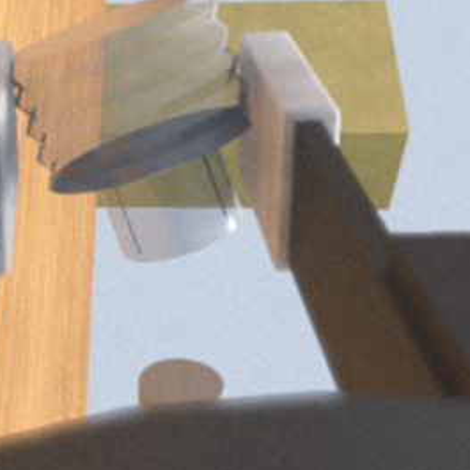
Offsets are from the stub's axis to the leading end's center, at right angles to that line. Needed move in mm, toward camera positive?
-4.1 mm
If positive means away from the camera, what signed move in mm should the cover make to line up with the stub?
+4.1 mm
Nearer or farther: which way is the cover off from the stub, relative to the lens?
Nearer
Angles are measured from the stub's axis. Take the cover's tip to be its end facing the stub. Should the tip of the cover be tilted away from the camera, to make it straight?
Yes
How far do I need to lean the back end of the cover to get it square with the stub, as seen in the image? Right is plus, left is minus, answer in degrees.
20°
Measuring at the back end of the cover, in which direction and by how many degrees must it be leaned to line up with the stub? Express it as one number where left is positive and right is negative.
-20°
